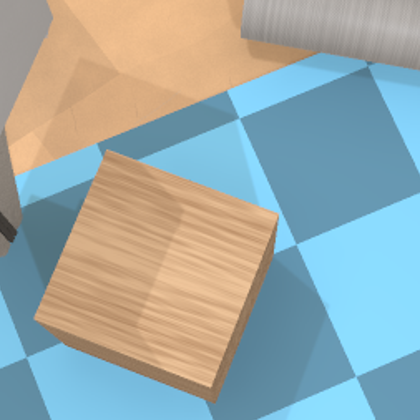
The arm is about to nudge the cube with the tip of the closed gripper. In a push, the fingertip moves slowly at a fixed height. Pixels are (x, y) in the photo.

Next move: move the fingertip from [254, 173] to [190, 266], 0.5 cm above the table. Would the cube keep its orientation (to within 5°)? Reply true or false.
true
